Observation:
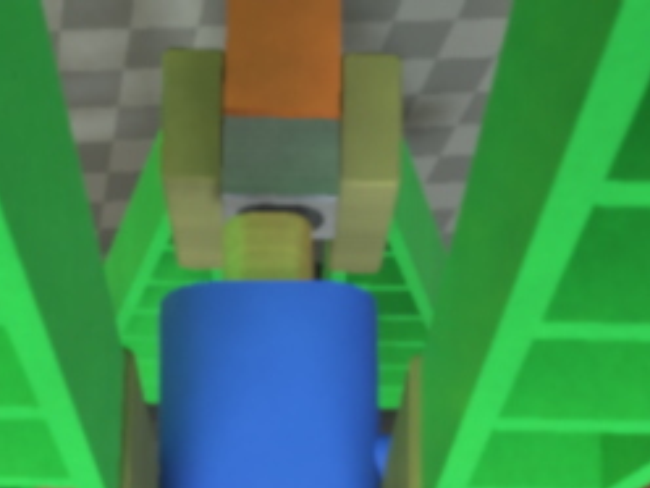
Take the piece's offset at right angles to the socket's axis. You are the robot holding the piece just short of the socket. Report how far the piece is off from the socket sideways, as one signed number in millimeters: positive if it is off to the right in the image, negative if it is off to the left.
-1.4 mm

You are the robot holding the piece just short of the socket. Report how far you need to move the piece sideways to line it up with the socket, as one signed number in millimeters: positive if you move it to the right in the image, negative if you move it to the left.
+1.4 mm

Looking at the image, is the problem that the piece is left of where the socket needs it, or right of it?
It's left of it.

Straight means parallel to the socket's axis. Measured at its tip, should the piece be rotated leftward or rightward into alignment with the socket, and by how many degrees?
Rightward, 2°

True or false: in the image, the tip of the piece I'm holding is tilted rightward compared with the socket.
False

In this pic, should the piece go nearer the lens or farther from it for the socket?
Farther

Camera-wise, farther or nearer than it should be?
Nearer

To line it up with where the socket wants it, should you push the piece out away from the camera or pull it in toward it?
Push out
